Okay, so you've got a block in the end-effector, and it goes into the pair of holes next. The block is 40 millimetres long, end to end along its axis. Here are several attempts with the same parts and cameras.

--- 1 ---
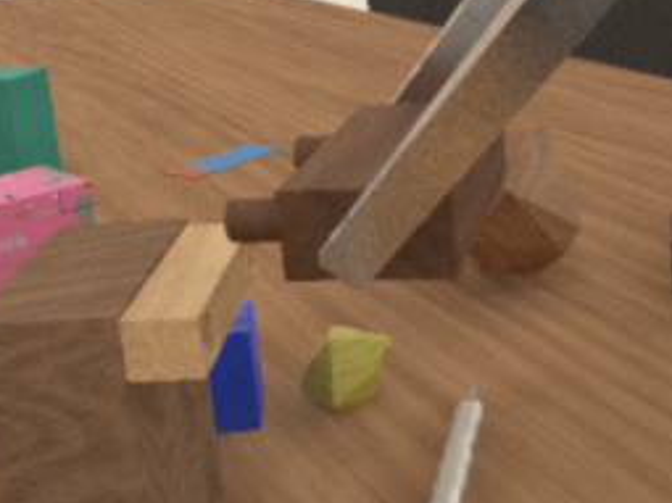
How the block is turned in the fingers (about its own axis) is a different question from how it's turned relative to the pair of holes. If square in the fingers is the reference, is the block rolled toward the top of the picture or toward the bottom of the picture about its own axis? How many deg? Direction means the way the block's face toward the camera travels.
0.0°
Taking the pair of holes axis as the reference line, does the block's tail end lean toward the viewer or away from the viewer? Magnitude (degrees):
Toward, 6.8°
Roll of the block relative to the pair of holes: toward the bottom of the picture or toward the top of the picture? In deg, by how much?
Up, 0.2°
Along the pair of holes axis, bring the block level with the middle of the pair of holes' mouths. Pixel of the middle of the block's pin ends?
[220, 188]
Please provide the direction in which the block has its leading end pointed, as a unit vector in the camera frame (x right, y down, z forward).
[-0.96, 0.03, 0.29]

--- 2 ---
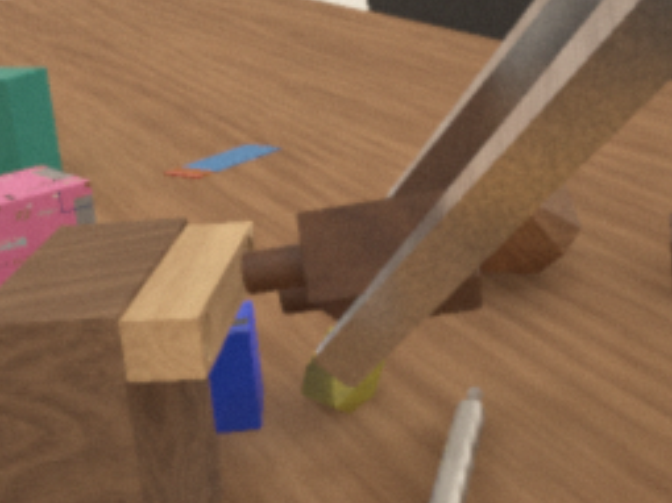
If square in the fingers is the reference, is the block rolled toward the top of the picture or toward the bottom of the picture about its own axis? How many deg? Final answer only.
Up, 27.1°
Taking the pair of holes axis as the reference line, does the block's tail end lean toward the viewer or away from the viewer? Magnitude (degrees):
Away, 2.7°
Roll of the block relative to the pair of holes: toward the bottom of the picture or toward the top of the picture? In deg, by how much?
Up, 24.7°
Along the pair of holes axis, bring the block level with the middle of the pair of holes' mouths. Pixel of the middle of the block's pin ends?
[234, 288]
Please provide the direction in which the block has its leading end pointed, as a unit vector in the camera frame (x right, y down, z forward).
[-0.98, 0.16, 0.12]

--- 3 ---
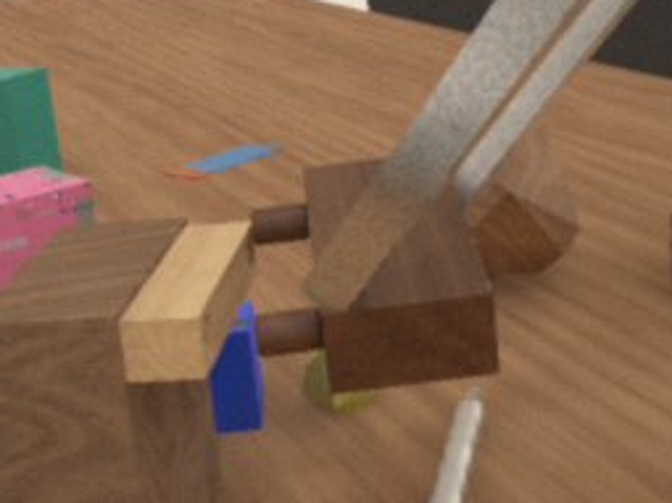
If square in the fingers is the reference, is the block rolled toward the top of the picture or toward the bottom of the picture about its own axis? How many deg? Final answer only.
Down, 26.1°
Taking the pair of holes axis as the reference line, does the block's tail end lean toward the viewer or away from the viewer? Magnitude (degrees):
Away, 8.4°
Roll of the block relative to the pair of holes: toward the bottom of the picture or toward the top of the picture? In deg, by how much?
Down, 8.4°
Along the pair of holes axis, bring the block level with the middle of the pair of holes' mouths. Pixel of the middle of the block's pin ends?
[229, 279]
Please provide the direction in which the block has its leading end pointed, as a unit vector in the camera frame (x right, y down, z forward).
[-0.99, 0.13, 0.03]

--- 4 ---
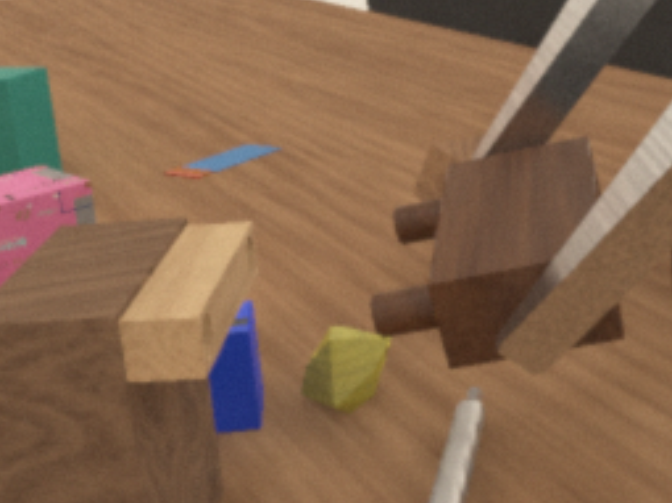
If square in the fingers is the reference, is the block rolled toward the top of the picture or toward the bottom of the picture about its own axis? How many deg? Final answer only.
Up, 1.3°
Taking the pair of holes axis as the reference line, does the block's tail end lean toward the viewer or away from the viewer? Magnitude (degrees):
Toward, 4.1°
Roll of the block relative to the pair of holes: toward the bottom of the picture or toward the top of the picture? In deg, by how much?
Down, 2.8°
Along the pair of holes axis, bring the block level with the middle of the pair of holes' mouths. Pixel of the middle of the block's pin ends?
[231, 277]
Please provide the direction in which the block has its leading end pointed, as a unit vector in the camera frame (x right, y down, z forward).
[-0.95, 0.20, 0.23]

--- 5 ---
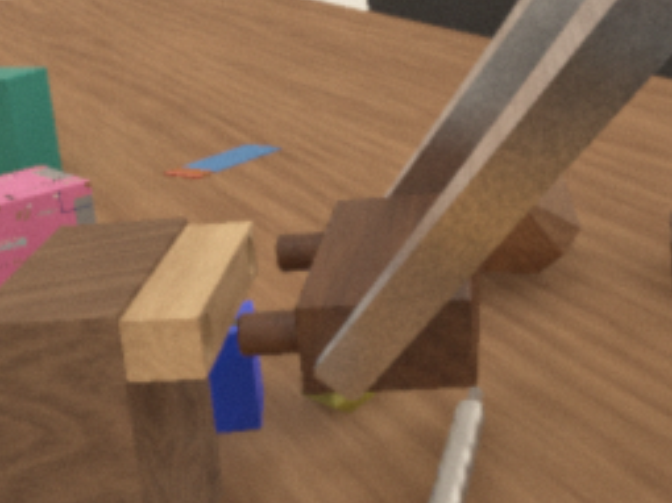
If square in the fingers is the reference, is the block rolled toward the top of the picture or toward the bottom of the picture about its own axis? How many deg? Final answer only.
0.0°
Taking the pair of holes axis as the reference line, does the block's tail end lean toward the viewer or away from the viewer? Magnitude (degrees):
0.0°
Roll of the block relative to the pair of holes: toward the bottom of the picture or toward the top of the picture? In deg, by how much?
0.0°
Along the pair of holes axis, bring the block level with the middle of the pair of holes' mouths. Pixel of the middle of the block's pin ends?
[231, 292]
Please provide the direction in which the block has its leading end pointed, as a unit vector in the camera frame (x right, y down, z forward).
[-0.98, 0.07, 0.18]

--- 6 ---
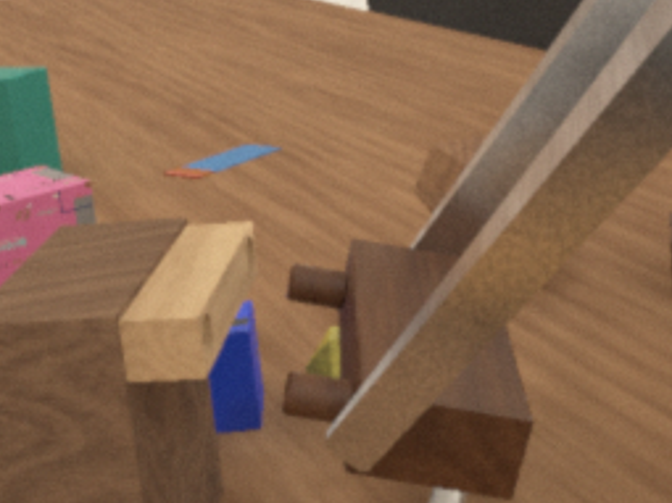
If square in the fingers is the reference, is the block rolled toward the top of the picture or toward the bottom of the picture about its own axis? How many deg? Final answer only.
Down, 3.2°
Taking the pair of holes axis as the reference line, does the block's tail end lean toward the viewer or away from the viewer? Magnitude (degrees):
Away, 13.5°
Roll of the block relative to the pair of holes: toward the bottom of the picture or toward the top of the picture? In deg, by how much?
Down, 5.1°
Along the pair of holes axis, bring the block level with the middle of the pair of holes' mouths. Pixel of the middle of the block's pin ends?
[231, 335]
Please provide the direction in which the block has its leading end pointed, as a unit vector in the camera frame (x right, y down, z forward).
[-0.98, -0.17, -0.04]

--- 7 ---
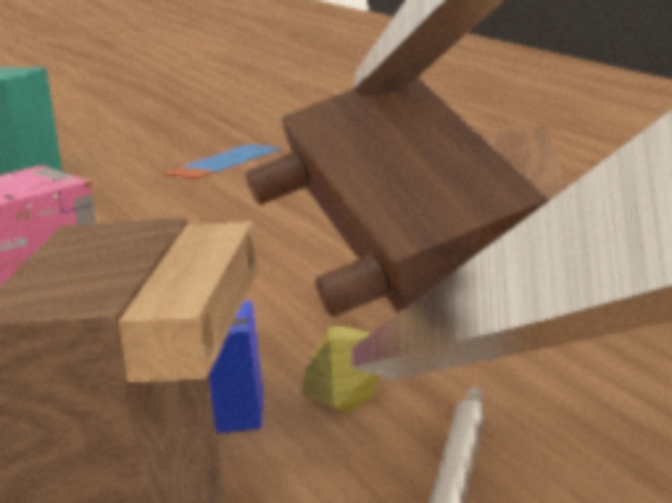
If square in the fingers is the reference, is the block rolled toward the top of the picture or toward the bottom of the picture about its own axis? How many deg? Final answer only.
Up, 26.2°
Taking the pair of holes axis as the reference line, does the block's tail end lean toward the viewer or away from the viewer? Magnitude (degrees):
Away, 16.7°
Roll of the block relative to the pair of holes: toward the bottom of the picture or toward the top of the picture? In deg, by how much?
Down, 15.0°
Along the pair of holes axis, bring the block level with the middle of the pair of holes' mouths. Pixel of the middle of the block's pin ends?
[224, 243]
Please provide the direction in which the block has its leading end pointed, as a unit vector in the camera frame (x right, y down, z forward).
[-0.92, 0.37, -0.13]

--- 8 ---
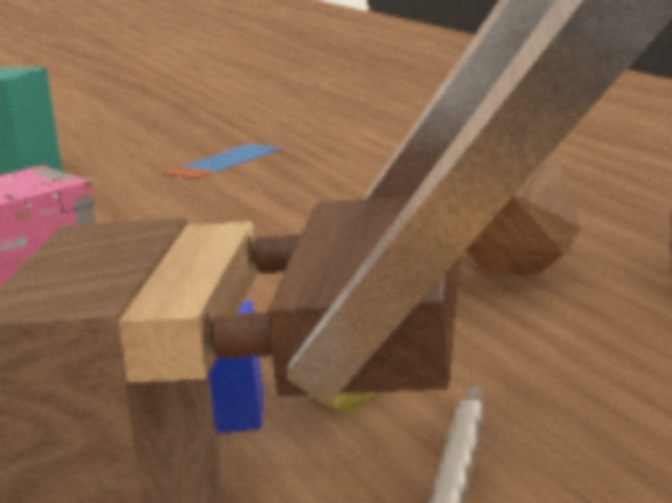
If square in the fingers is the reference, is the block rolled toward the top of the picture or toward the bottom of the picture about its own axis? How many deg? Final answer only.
0.0°
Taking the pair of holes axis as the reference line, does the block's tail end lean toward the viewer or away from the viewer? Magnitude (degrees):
Toward, 0.1°
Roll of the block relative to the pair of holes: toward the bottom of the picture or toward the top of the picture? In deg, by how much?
0.0°
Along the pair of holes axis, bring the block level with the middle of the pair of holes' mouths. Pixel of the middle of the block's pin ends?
[231, 293]
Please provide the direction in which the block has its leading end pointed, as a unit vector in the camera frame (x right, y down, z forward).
[-0.98, 0.07, 0.18]
